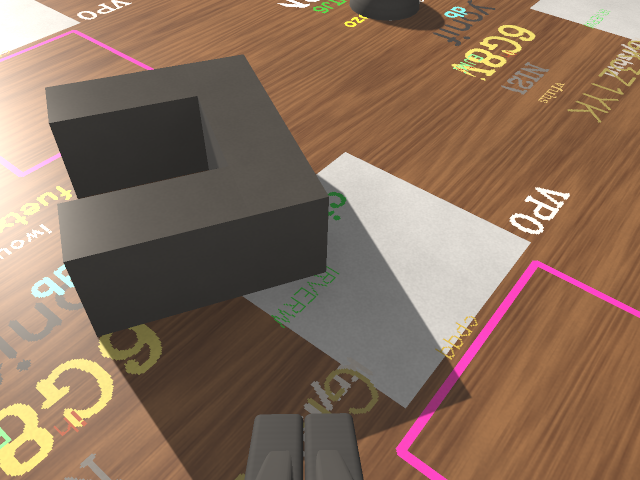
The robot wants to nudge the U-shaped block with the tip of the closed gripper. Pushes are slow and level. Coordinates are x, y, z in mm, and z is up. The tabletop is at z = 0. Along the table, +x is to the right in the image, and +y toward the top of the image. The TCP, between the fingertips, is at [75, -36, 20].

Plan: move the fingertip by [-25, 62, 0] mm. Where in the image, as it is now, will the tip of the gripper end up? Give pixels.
[214, 215]

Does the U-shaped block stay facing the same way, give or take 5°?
Yes
